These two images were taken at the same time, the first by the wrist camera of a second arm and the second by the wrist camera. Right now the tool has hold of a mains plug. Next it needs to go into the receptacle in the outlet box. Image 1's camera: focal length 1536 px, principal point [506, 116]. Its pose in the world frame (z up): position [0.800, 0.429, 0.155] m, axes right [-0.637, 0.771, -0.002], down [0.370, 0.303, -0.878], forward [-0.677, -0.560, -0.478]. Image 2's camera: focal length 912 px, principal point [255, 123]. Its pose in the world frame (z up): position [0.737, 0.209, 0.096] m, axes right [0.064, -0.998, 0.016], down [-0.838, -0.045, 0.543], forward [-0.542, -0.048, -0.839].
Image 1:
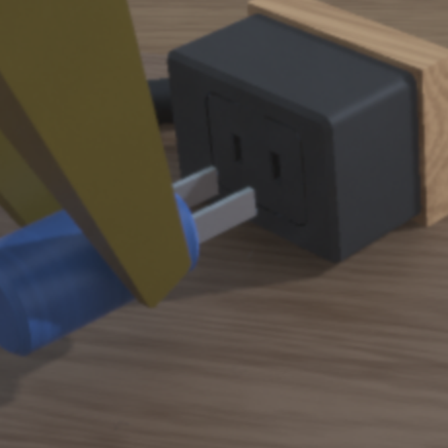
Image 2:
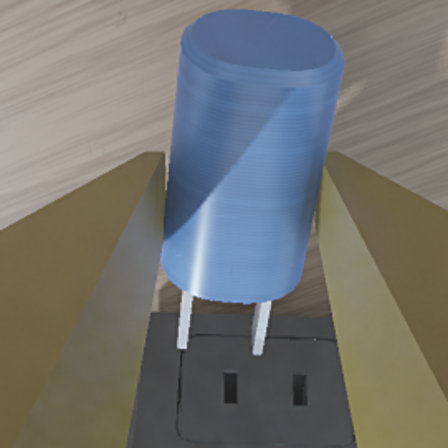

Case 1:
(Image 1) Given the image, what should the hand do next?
Tilt the mains plug's back end 2 degrees down in the image and 3 degrees towards the camera, pivoting on its tip. Move the mains plug 3.8 mm up in the image and 8.2 mm away from the camera. Then push it straight in.

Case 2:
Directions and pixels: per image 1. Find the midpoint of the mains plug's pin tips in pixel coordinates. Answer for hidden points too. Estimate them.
[234, 189]

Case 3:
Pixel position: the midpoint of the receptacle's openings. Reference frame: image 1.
[255, 159]

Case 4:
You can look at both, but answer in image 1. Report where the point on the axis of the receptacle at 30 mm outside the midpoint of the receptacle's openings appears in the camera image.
[149, 214]

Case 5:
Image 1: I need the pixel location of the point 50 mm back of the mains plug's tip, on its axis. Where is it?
[27, 289]

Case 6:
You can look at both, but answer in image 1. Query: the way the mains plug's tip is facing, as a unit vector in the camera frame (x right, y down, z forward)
[0.68, -0.35, 0.64]

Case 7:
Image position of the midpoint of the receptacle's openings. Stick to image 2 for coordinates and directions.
[265, 387]

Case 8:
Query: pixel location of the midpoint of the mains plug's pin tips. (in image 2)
[219, 339]

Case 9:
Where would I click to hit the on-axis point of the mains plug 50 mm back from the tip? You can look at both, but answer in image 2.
[256, 88]

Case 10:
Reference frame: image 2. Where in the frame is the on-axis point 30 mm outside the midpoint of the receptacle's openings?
[278, 262]

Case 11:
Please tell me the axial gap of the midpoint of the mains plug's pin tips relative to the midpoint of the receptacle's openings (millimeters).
13.8 mm

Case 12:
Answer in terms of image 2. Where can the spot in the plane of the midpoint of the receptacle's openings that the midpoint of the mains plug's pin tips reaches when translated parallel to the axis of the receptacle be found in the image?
[216, 394]

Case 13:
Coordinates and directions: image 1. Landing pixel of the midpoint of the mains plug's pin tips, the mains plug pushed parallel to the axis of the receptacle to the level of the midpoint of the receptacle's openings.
[282, 164]
